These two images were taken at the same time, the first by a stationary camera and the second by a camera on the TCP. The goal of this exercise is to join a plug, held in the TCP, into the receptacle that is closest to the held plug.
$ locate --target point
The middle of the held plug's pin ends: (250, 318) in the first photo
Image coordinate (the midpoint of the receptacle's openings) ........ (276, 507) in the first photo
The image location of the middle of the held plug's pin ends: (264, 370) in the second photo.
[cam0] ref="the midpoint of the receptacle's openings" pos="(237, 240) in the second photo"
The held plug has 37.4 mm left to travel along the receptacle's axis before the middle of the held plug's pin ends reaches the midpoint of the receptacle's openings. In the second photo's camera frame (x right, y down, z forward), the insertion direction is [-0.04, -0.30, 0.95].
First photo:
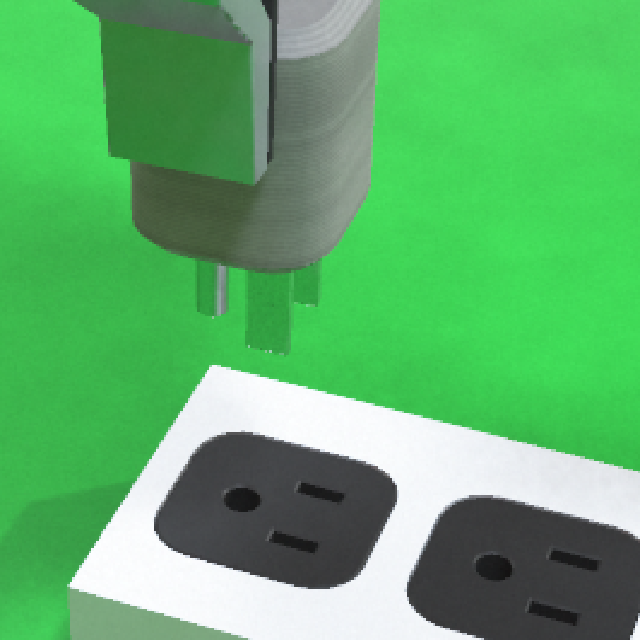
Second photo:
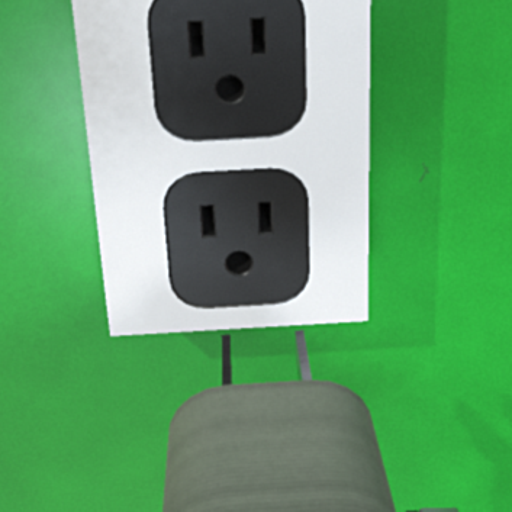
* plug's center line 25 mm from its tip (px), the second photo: (274, 490)
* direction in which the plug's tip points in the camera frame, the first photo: [0.01, 0.72, 0.69]
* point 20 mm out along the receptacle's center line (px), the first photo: (282, 407)
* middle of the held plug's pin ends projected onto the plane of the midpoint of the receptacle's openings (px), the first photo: (243, 513)

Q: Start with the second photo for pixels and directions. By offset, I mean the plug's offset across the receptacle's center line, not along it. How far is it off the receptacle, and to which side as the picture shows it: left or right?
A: 3 mm to the right
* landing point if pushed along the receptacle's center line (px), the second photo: (253, 257)

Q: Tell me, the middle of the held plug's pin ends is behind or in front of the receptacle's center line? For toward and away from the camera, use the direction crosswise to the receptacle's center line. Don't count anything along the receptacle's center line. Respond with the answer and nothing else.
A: behind

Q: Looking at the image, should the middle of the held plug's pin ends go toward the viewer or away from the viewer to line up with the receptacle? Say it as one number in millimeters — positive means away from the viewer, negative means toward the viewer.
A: -5
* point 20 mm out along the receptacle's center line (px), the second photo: (240, 292)

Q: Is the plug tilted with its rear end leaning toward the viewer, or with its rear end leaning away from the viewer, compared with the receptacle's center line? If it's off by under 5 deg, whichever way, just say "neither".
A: neither

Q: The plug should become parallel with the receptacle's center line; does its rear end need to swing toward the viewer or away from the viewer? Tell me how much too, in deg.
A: toward, 1.3 deg
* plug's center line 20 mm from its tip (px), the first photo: (251, 197)

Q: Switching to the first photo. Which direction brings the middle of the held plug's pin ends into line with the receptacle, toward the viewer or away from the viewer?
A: away
